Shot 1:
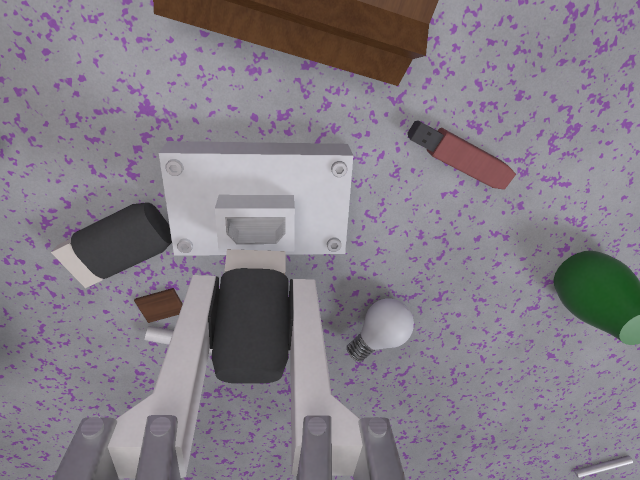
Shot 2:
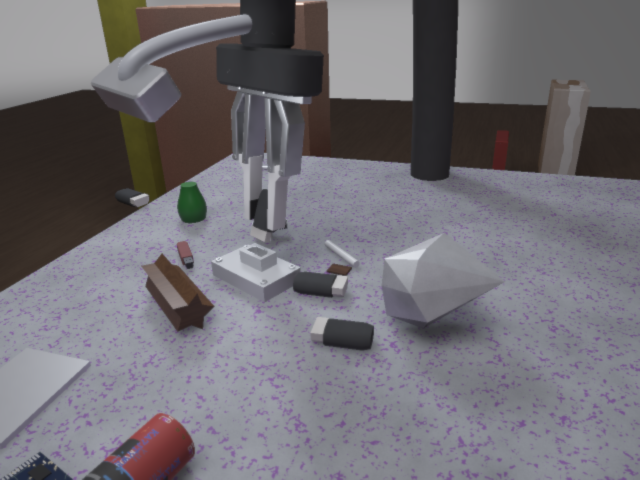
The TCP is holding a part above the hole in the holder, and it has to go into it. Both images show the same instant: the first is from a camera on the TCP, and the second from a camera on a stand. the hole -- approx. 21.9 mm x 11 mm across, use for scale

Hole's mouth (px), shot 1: (255, 230)
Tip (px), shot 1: (256, 258)
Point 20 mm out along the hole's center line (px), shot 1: (253, 257)
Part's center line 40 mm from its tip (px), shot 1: (250, 358)
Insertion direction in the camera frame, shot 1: [-0.09, -0.49, 0.86]
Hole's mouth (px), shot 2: (257, 251)
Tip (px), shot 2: (261, 238)
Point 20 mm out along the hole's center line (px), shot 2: (255, 231)
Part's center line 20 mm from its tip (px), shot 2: (266, 218)
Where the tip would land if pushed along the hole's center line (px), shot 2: (262, 248)
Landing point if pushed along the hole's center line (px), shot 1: (257, 244)
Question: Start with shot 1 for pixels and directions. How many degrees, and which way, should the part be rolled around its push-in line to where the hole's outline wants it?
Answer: 3° counterclockwise.
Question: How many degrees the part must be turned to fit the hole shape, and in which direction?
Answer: 3° counterclockwise
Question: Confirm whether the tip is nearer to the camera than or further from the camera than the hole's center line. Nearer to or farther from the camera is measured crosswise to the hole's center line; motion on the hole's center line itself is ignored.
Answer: Further
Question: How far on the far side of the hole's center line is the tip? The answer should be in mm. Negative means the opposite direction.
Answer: 6.2
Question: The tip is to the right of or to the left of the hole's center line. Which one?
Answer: Right
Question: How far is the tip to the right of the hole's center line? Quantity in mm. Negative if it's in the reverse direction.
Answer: 1.1
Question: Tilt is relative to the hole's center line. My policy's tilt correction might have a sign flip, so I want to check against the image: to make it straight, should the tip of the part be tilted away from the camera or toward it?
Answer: The tip should be tilted away from the camera.
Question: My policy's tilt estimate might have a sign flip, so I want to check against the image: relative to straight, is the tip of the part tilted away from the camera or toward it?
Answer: The tip is tilted toward the camera.
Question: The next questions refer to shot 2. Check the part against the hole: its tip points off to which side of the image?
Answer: Left
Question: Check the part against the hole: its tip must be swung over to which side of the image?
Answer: Right
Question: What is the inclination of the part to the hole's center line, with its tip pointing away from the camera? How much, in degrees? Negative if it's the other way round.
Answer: -13
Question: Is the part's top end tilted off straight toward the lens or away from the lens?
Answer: Away from the lens, 13 degrees.
